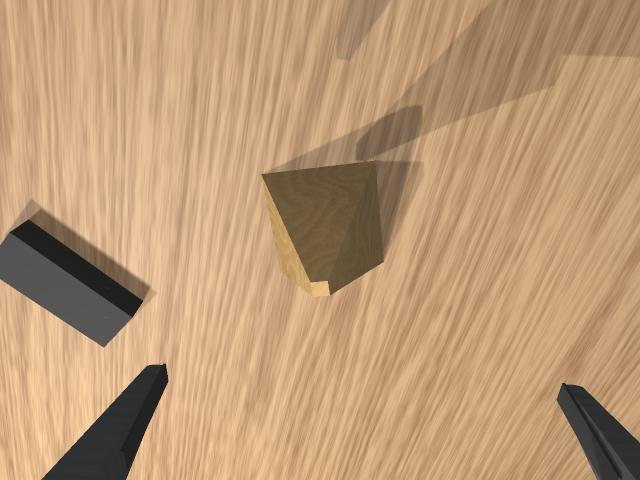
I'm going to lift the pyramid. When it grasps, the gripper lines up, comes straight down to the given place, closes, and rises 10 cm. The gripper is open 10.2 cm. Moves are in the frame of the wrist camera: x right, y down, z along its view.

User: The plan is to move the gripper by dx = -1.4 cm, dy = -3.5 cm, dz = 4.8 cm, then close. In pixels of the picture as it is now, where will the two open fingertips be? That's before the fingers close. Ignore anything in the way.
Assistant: (172, 239) and (453, 252)

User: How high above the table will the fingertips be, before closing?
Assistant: 2.6 cm

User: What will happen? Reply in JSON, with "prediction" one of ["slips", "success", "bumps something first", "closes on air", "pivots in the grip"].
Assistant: {"prediction": "success"}
